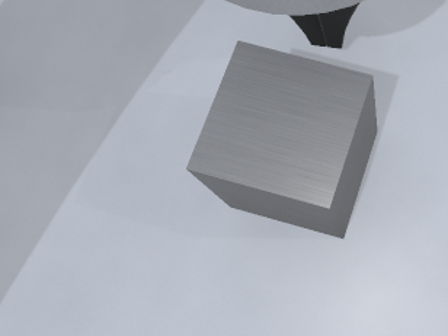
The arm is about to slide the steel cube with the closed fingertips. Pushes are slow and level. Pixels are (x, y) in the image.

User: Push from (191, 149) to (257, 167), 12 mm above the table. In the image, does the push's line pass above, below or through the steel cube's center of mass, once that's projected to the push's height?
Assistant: Below it

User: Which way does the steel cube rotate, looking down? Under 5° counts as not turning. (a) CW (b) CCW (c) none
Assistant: b
